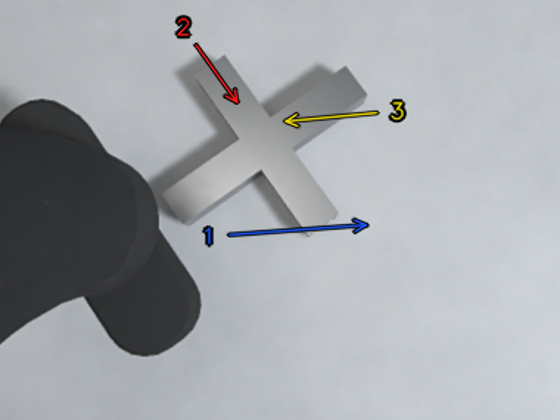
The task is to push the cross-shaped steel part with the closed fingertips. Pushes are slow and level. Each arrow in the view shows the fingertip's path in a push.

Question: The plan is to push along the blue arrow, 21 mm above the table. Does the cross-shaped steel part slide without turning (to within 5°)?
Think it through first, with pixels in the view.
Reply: The push goes from [229, 234] to [366, 225].
In the view, it goes mostly right.
The center of mass is at [266, 146].
The push's line passes below the center of mass.
Pushing right, below the center of mass, turns it counterclockwise.
Answer: No
